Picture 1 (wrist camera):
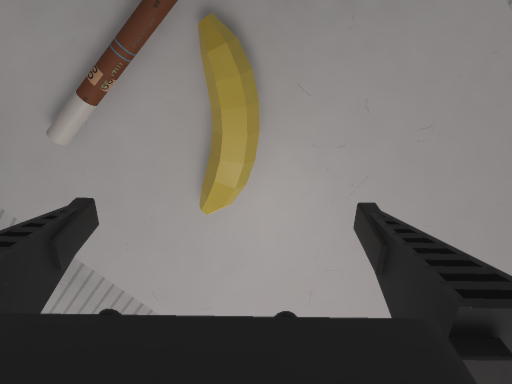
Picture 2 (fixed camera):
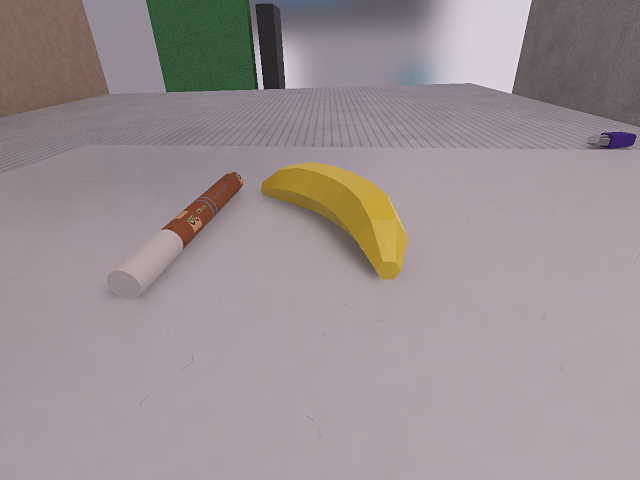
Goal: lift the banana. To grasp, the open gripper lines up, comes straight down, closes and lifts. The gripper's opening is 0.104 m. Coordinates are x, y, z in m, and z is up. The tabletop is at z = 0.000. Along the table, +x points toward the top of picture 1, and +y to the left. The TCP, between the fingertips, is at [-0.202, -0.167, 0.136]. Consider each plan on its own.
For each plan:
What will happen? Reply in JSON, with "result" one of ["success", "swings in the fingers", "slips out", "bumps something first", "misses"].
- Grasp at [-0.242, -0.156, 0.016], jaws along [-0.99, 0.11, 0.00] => {"result": "bumps something first"}
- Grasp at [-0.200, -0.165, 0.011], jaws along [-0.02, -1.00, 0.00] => {"result": "success"}
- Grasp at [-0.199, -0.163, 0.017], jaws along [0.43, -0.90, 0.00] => {"result": "slips out"}
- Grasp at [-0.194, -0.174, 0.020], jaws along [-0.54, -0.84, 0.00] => {"result": "slips out"}
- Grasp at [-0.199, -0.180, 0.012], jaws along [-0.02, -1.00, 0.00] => {"result": "success"}
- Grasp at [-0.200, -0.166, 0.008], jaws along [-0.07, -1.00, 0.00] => {"result": "success"}
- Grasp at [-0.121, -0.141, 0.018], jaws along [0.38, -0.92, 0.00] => {"result": "misses"}
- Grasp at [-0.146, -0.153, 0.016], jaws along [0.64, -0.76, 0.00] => {"result": "slips out"}
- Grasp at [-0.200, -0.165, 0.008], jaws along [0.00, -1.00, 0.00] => {"result": "success"}
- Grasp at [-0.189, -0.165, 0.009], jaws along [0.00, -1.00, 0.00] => {"result": "success"}
